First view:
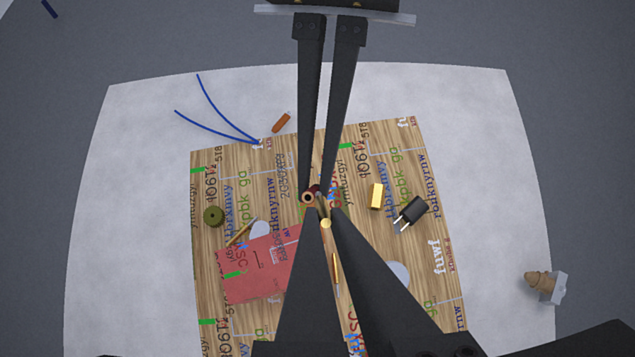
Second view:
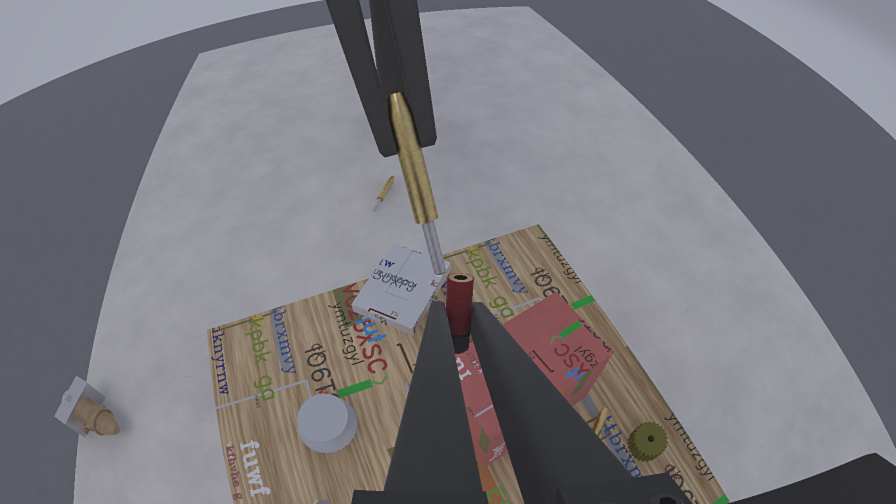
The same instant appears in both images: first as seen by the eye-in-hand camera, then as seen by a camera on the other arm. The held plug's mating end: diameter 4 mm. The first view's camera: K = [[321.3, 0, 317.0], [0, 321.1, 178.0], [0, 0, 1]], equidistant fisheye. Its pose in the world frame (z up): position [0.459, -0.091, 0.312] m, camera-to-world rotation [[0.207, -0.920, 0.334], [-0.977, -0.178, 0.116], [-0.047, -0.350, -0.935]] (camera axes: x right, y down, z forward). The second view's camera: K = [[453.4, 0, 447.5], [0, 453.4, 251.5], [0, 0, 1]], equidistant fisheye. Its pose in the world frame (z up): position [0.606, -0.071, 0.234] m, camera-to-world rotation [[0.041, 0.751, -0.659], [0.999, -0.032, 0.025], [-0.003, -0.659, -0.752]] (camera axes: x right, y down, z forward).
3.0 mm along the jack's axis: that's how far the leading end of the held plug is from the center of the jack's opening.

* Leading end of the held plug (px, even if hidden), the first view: (318, 194)
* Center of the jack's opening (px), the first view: (307, 197)
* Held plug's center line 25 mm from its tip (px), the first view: (321, 204)
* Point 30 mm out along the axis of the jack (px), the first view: (294, 209)
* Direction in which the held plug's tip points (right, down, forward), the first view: [-0.06, -0.18, 0.98]
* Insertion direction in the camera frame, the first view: [0.21, -0.16, 0.96]
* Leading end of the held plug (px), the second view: (440, 273)
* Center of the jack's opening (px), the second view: (460, 277)
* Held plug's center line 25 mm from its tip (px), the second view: (421, 197)
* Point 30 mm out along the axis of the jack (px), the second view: (465, 186)
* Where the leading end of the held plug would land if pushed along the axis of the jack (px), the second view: (440, 281)
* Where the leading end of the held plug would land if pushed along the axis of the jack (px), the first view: (319, 193)
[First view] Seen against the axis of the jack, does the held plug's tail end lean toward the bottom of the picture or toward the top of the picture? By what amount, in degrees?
Down, 1°
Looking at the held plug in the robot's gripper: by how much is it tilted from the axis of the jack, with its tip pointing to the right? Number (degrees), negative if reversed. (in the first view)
-16
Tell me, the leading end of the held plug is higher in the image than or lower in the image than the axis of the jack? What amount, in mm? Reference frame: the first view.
Higher, 3.3 mm
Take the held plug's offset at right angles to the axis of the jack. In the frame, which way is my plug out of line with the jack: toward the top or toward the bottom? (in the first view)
top
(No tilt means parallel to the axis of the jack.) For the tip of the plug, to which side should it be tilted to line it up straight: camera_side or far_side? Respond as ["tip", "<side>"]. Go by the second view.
["tip", "camera_side"]
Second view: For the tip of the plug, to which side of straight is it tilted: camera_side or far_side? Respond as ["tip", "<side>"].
["tip", "far_side"]
